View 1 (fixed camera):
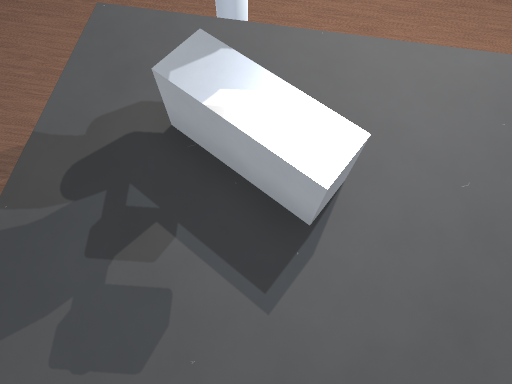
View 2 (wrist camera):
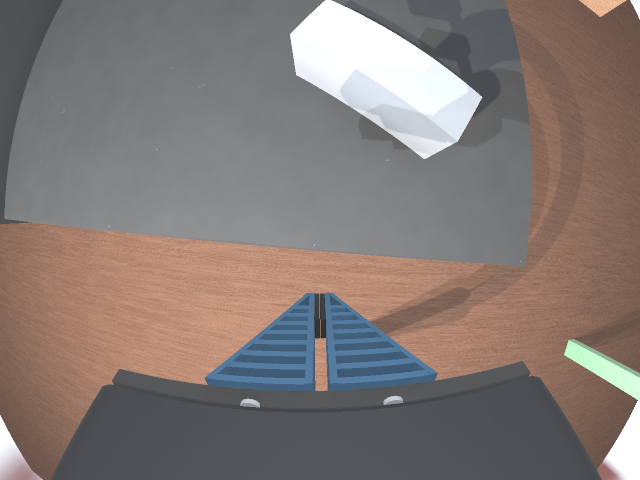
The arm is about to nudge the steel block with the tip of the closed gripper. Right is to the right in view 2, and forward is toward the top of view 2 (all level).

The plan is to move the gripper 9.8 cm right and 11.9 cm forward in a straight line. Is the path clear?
Yes.
